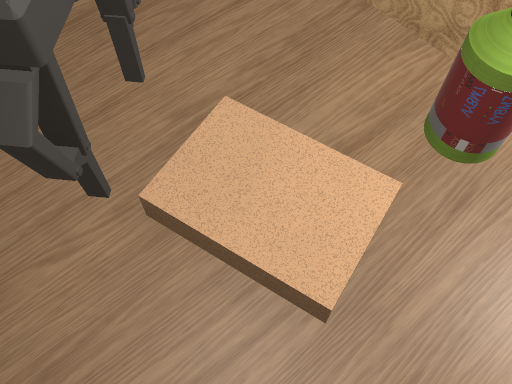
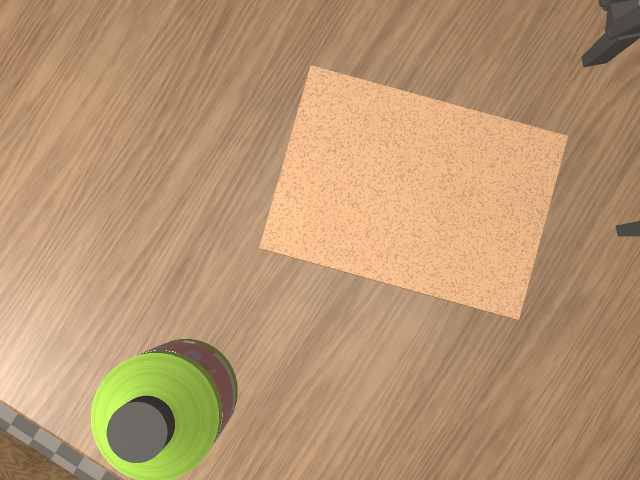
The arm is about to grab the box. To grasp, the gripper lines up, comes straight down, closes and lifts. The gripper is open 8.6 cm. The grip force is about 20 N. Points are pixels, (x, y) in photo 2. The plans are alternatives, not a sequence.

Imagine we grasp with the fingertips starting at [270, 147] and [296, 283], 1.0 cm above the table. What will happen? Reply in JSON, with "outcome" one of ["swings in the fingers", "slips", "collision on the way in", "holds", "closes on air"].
{"outcome": "slips"}

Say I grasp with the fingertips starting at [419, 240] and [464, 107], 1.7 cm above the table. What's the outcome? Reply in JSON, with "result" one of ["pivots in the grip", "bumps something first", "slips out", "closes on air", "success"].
{"result": "bumps something first"}
